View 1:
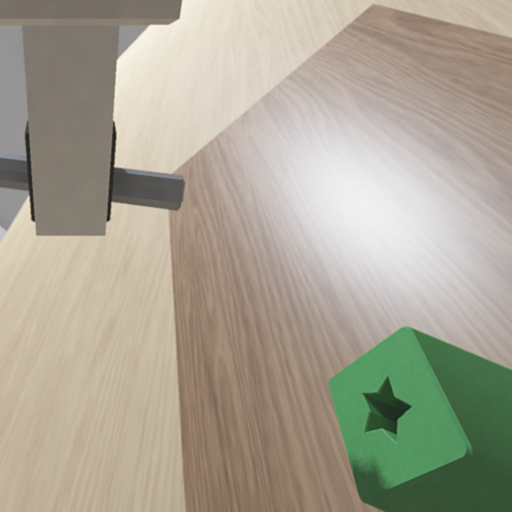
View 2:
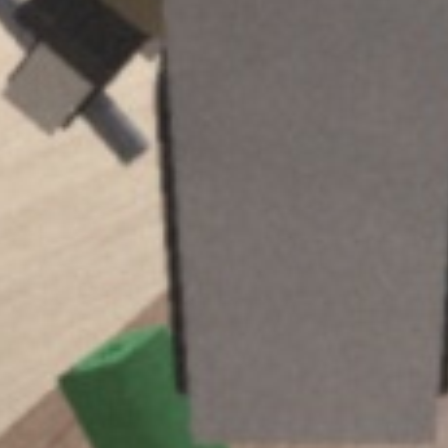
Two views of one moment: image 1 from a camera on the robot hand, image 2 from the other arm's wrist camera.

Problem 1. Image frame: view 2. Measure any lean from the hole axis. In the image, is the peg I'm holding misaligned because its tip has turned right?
Yes
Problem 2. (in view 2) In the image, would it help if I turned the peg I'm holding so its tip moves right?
No
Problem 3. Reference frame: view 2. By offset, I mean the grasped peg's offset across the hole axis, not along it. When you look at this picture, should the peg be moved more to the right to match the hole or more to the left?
left
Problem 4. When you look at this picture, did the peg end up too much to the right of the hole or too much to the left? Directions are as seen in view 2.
right
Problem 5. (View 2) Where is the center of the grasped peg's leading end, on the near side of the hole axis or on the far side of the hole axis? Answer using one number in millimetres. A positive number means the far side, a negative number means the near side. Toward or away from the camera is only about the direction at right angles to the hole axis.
26.8
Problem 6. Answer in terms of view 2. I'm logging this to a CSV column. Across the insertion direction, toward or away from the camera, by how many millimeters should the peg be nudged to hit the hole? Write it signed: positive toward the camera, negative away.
26.8
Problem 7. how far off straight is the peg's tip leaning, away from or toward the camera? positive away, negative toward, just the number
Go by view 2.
-11°
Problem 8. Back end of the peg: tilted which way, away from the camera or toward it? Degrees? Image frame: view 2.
Away from the camera, 11°
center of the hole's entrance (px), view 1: [383, 409]
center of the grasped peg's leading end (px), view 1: [182, 192]
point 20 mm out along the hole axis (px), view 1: [258, 356]
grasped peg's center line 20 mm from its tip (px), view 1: [93, 181]
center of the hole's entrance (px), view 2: [109, 350]
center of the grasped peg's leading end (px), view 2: [138, 157]
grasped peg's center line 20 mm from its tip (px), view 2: [81, 90]
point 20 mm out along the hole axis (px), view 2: [66, 268]
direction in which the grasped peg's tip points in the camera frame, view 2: [0.65, 0.76, 0.03]
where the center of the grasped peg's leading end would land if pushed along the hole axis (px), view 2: [201, 281]
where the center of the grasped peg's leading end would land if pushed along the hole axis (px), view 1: [318, 249]
